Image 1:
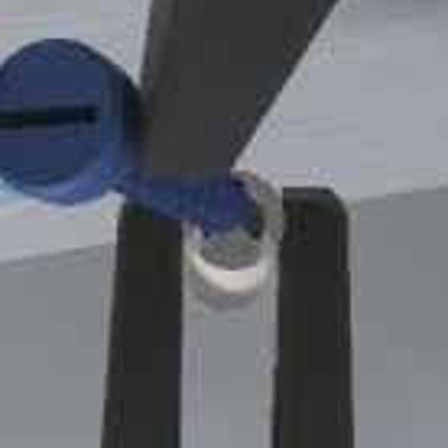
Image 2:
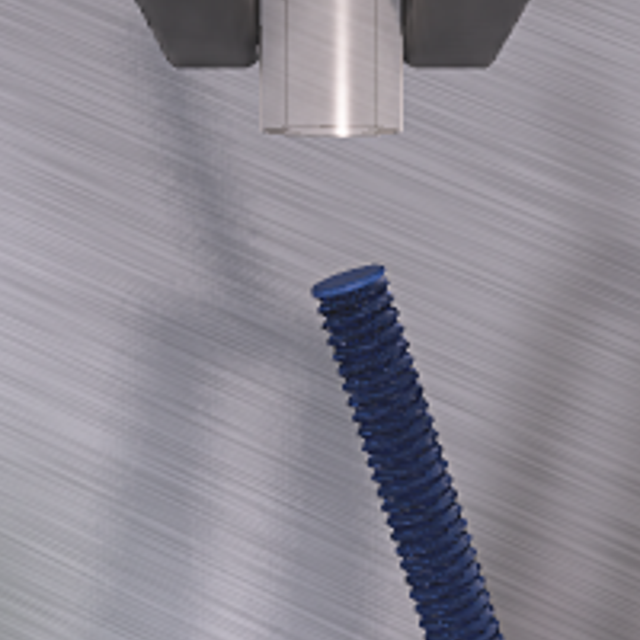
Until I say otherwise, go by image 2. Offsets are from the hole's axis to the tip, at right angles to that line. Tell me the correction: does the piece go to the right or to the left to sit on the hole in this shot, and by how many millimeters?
To the left, 1.2 millimeters
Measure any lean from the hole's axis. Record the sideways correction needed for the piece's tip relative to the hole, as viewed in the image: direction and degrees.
Right, 18°
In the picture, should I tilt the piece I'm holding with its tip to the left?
No
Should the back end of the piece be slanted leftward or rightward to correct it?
It should be slanted leftward.
